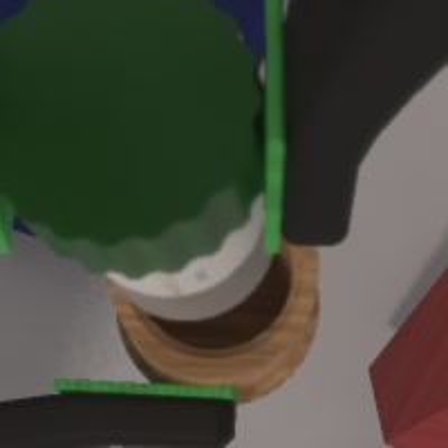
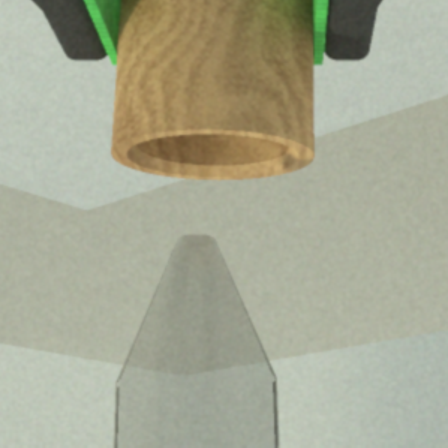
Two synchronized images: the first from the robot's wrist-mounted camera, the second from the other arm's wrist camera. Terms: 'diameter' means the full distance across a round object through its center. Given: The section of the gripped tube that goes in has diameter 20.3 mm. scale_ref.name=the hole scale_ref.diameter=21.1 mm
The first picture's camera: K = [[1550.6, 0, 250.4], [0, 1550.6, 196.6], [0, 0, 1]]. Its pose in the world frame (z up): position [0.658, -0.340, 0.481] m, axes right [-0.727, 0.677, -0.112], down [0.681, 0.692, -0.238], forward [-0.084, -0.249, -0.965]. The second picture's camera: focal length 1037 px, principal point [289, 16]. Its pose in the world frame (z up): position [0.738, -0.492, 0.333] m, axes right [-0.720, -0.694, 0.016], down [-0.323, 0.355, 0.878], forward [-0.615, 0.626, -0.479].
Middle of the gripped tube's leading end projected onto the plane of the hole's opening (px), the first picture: [210, 283]
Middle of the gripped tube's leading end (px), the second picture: [196, 239]
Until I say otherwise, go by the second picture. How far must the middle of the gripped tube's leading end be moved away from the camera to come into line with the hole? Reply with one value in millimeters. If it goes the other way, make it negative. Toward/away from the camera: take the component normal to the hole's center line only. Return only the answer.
+0.2
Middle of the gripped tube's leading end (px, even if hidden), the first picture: [208, 268]
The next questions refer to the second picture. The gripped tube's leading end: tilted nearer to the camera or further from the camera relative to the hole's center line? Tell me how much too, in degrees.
Further, 6°
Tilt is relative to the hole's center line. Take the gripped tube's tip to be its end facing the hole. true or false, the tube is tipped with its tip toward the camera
false
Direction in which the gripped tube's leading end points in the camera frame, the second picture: [-0.05, -0.88, 0.47]
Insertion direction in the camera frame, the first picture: [0.00, 0.22, 0.98]
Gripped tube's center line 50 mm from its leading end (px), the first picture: [141, 151]
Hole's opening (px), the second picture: [213, 157]
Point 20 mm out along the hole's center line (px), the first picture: [210, 240]
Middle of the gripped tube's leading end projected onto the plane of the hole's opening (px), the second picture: [198, 156]
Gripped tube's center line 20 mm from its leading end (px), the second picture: [196, 396]
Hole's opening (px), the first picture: [213, 269]
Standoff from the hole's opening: 11.4 mm
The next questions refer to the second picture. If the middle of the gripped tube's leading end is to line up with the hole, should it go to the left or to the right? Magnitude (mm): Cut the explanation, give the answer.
Right, 2.0 mm
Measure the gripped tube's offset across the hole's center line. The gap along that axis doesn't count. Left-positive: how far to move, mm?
-2.0 mm
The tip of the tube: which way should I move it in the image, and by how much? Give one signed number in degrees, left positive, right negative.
-2°
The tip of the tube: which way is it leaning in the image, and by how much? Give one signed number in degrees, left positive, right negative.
2°
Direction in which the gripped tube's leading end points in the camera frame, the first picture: [0.10, 0.27, 0.96]
